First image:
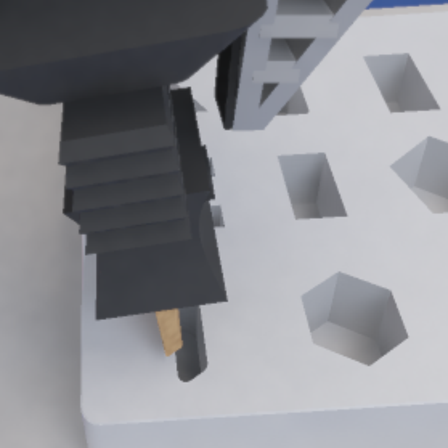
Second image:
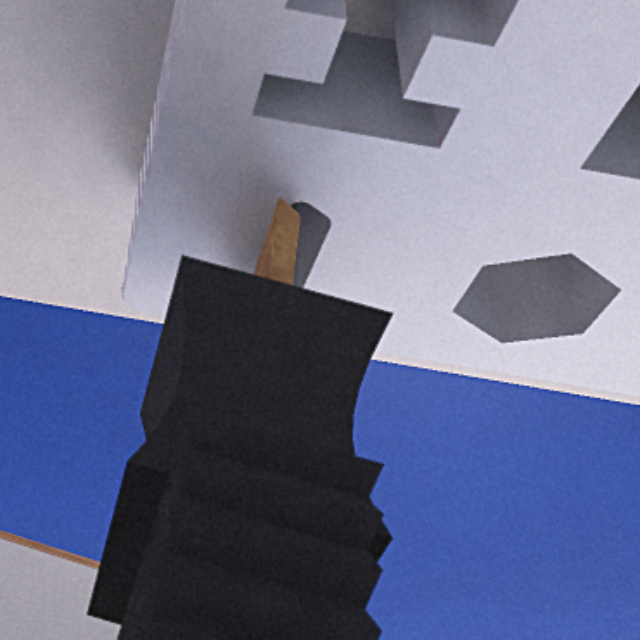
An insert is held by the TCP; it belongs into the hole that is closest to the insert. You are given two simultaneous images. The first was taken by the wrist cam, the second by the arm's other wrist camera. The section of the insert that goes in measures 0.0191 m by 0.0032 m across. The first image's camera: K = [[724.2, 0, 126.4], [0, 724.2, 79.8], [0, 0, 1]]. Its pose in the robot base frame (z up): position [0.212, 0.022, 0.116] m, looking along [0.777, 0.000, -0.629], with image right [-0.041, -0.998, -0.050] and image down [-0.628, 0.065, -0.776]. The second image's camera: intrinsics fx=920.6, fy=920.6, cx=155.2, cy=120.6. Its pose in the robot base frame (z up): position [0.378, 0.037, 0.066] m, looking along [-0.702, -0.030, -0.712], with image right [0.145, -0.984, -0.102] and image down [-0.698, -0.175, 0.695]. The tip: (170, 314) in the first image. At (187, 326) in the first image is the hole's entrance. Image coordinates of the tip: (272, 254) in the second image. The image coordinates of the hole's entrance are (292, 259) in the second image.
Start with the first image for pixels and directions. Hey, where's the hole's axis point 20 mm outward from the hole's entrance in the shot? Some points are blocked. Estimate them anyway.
(188, 260)
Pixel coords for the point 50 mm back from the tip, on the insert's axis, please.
(122, 97)
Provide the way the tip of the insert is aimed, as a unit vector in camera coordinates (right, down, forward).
[0.18, 0.83, 0.53]
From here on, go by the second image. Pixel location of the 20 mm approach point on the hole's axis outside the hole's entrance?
(293, 405)
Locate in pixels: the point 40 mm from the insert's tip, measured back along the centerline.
(224, 570)
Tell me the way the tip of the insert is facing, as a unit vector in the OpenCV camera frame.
[0.21, -0.58, 0.79]
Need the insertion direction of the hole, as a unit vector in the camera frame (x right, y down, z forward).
[0.10, -0.69, 0.71]
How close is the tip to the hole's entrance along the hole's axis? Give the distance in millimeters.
1.4 mm
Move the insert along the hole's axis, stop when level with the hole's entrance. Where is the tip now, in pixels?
(272, 245)
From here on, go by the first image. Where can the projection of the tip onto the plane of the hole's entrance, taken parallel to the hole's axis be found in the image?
(170, 318)
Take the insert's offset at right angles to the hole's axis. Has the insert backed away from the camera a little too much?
Yes
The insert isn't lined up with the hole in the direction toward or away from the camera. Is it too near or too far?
Too far
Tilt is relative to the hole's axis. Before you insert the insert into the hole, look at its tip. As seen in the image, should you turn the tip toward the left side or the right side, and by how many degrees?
The left side, 8 degrees
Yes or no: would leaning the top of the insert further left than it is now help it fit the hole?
no
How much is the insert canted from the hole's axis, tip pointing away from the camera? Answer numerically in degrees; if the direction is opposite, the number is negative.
-6
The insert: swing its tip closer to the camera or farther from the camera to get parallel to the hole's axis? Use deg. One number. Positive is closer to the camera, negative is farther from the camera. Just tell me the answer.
-6
